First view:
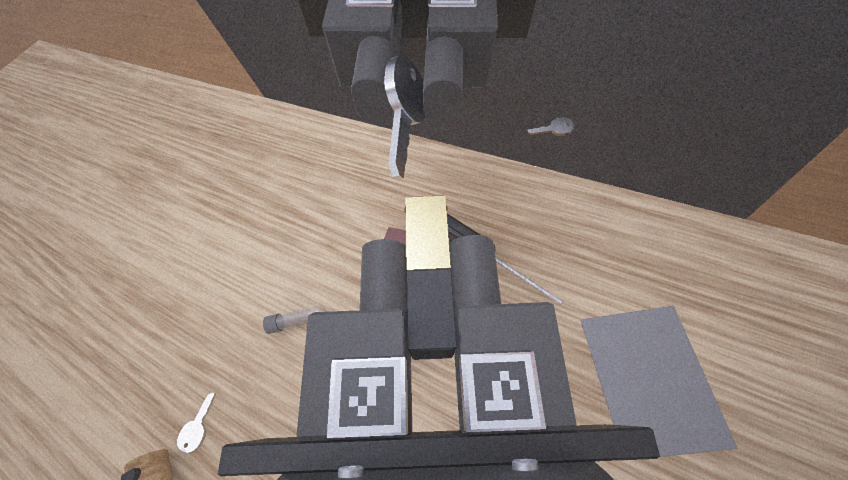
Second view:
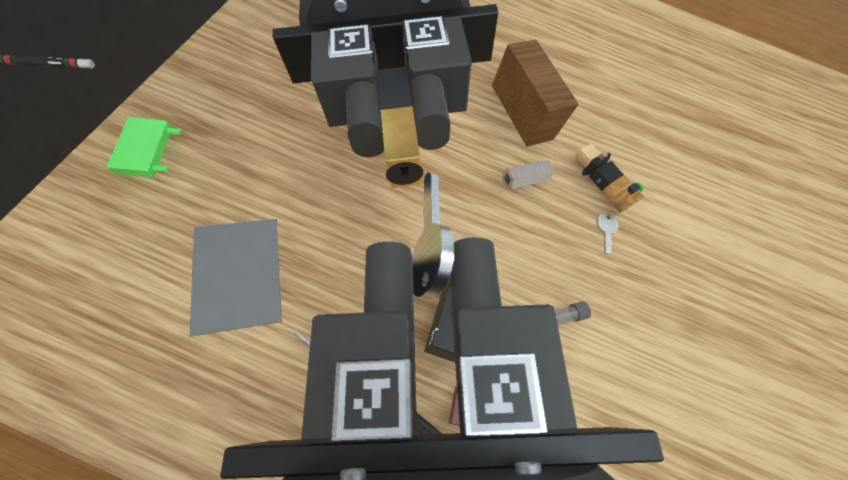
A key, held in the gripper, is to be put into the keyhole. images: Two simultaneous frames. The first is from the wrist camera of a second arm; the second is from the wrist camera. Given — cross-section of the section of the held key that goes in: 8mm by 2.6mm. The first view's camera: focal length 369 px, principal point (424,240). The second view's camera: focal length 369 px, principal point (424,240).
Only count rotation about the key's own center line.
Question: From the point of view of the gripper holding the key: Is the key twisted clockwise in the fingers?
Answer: Yes
